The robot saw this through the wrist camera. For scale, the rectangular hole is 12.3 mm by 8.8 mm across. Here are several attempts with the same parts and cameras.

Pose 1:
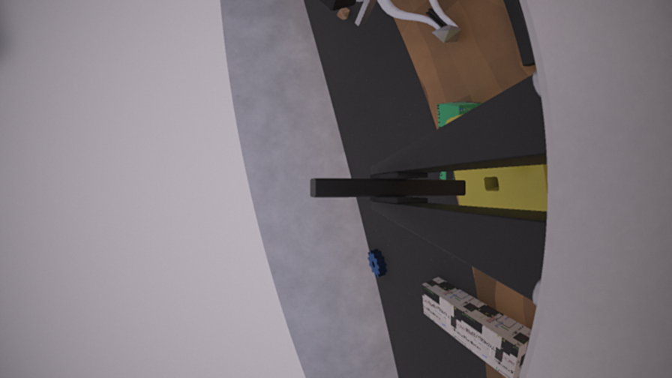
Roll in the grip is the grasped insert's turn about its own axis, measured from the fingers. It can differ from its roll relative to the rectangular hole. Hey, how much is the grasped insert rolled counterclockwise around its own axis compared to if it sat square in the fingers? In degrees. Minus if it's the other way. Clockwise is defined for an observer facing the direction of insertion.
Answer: 0
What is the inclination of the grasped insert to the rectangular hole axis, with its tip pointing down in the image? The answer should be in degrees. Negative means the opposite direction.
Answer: 13
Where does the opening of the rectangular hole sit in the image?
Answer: (491, 184)
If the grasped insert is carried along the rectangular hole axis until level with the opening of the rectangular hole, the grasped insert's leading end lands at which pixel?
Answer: (492, 177)
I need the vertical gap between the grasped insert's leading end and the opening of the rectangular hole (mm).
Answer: 28.5 mm

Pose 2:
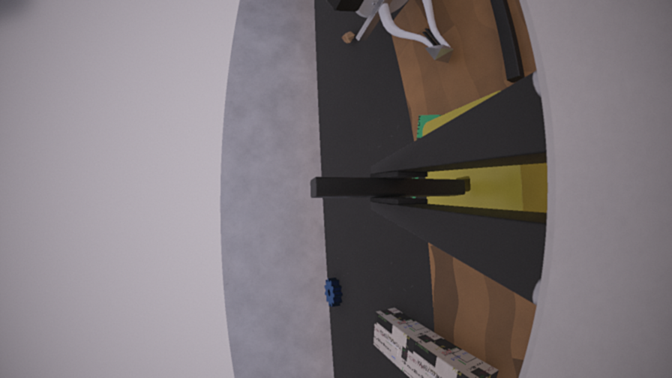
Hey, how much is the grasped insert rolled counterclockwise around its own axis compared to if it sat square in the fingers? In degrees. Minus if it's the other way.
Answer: 6
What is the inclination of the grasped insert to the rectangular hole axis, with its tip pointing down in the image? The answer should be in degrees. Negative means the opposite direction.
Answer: 0
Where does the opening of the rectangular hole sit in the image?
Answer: (462, 184)
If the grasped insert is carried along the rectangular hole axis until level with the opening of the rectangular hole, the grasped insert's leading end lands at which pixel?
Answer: (468, 188)
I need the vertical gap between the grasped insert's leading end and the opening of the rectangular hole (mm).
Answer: 8.6 mm

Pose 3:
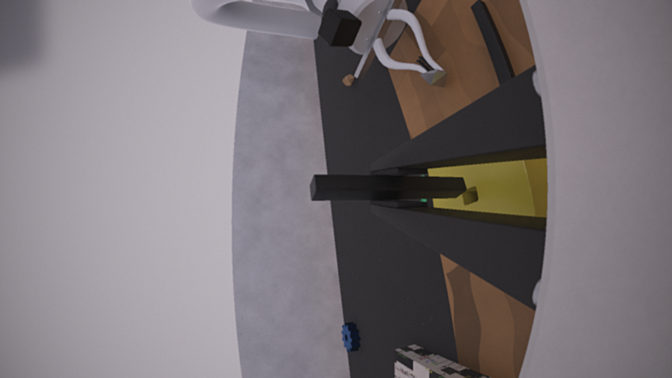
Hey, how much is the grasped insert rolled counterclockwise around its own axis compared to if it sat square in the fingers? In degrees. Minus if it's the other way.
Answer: 26
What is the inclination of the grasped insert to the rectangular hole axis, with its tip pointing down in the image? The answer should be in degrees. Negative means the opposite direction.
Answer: -1
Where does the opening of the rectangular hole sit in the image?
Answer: (469, 195)
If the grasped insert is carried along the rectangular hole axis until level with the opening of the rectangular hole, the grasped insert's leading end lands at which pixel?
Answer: (469, 188)
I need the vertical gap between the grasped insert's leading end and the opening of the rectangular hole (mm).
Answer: 8.5 mm

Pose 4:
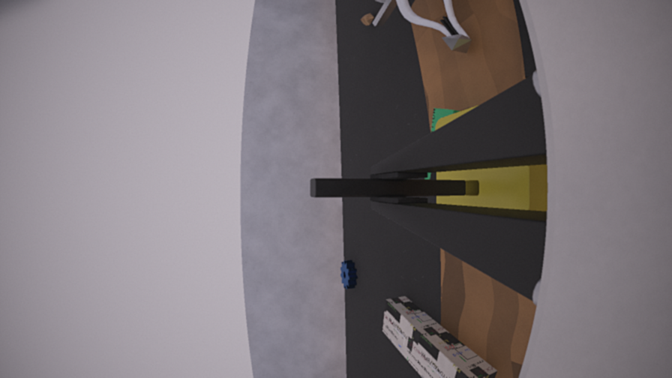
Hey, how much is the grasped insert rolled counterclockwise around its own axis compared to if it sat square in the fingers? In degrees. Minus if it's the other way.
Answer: 0
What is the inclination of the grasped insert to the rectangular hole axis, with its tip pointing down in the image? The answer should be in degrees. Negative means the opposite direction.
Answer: 0
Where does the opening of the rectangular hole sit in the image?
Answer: (471, 187)
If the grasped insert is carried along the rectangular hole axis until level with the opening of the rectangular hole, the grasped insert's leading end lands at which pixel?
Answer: (471, 187)
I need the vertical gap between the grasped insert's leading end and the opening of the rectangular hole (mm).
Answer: 9.5 mm

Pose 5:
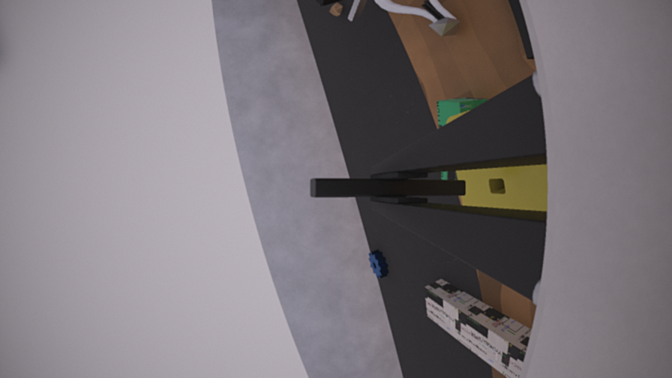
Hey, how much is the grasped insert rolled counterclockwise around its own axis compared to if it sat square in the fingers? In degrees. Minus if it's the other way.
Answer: 0
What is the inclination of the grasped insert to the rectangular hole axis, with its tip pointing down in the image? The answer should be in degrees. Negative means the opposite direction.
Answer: 14
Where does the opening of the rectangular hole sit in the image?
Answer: (496, 186)
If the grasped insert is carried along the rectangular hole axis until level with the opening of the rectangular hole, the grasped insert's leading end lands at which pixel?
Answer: (485, 178)
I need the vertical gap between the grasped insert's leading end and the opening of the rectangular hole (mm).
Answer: 22.3 mm

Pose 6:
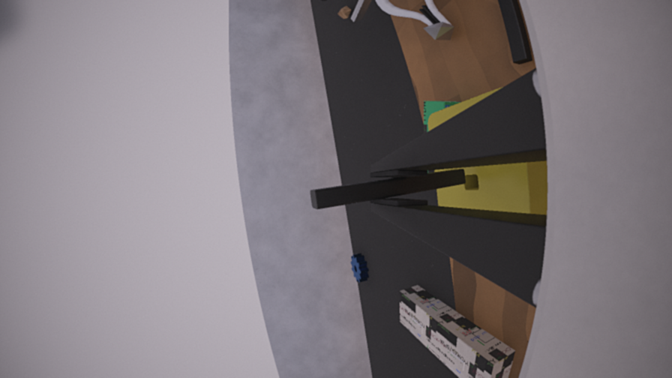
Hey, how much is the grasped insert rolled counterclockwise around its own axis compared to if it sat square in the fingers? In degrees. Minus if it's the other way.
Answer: 0
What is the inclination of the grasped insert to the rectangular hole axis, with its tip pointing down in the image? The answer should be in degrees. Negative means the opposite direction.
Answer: 0
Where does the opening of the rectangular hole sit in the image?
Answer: (470, 182)
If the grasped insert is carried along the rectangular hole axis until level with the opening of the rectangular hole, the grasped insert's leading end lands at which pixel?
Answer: (470, 174)
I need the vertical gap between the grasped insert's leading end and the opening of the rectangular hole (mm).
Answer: 9.7 mm

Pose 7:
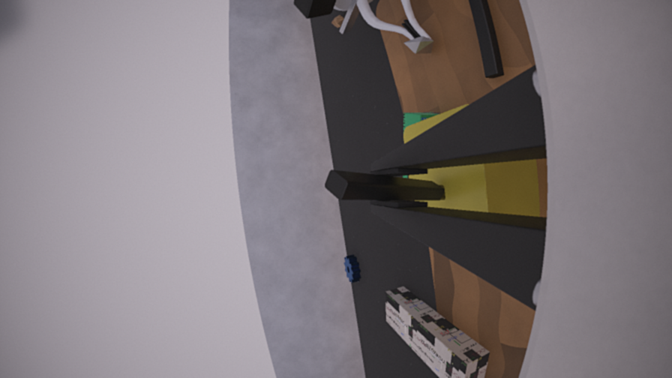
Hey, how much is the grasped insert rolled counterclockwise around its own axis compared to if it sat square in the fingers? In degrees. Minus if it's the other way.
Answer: -29
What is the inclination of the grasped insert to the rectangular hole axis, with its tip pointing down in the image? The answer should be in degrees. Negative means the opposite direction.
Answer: 6
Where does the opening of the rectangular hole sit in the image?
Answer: (438, 192)
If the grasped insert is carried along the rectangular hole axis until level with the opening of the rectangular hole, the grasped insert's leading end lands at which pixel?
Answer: (439, 190)
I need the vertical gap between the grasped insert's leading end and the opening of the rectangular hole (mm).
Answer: 3.0 mm
